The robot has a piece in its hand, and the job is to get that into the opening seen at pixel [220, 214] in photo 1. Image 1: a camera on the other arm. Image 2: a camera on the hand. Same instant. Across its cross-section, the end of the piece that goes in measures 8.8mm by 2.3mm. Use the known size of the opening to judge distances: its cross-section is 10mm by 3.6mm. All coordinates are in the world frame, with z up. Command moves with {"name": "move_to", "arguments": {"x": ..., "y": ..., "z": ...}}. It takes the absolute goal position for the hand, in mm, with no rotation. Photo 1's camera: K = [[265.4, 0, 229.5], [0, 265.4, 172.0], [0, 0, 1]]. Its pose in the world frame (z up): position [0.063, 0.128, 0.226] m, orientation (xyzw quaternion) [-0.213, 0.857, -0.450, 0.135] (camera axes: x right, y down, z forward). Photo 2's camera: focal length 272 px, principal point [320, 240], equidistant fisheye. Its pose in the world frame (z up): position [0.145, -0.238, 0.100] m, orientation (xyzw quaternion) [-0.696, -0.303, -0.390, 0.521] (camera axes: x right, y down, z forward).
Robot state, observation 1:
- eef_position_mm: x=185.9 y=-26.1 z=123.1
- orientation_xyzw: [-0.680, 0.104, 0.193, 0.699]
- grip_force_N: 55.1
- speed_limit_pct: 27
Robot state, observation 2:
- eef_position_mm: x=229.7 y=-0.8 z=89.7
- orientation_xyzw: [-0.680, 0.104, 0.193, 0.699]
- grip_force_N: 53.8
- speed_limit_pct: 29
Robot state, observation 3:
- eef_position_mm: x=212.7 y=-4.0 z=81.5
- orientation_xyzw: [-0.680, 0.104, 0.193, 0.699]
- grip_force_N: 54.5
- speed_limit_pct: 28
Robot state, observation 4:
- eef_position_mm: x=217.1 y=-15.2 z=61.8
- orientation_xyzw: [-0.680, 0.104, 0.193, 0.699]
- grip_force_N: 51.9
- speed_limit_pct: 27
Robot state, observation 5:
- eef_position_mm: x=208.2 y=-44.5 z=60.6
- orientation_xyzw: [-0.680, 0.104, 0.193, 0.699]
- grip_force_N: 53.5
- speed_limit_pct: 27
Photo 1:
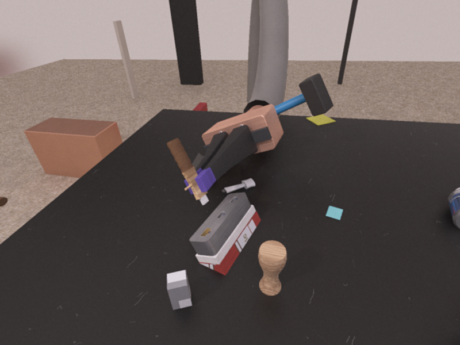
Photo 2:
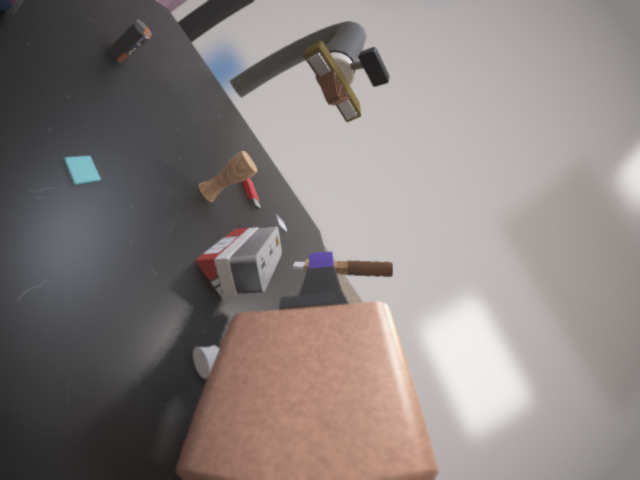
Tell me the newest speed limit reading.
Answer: 27%
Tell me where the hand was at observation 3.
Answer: x=212.7 y=-4.0 z=81.5
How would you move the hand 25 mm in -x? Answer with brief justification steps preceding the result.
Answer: Now at x=208.2 y=-44.5 z=60.6
Move by x=-25.0 y=0.0 z=0.0
x: 208.2 - 25.0 = 183.2
y: -44.5 + 0.0 = -44.5
z: 60.6 + 0.0 = 60.6
=> {"name": "move_to", "arguments": {"x": 183.2, "y": -44.5, "z": 60.6}}
